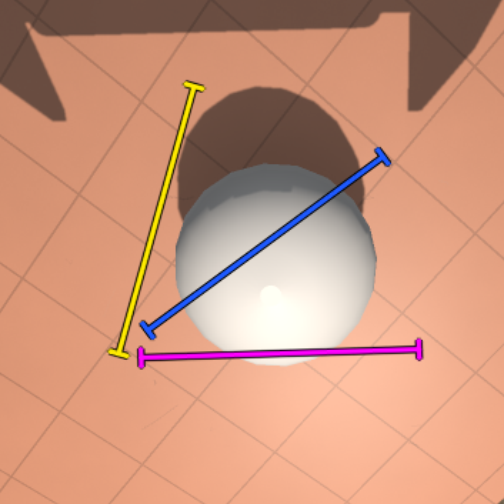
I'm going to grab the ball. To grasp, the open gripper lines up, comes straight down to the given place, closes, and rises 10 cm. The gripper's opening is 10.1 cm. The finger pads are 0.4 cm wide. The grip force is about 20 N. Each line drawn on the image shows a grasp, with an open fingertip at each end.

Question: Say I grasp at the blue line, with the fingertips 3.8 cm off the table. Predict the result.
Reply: It's held firmly, and lifts cleanly.
